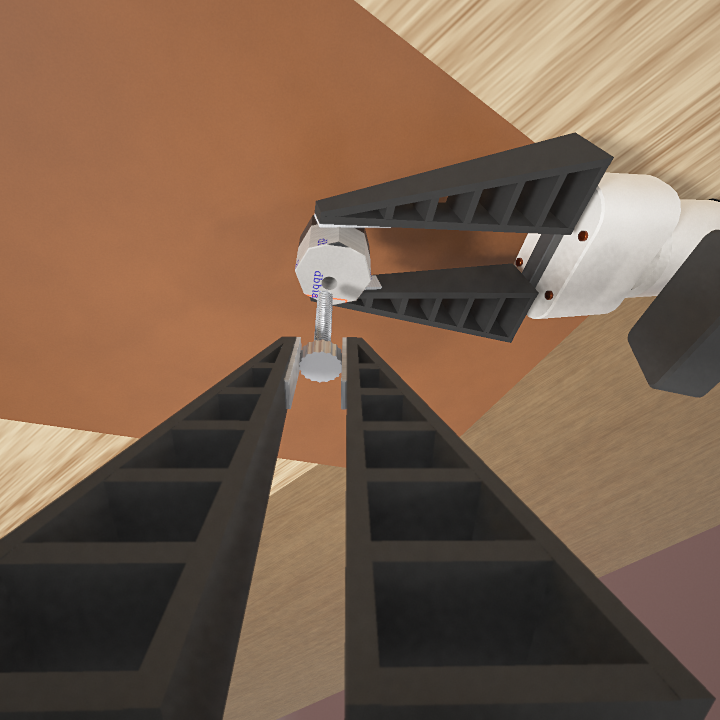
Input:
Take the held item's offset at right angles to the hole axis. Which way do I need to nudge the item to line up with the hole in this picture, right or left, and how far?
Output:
Right, 1.3 mm
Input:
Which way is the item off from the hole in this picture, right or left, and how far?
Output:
Left, 1.3 mm
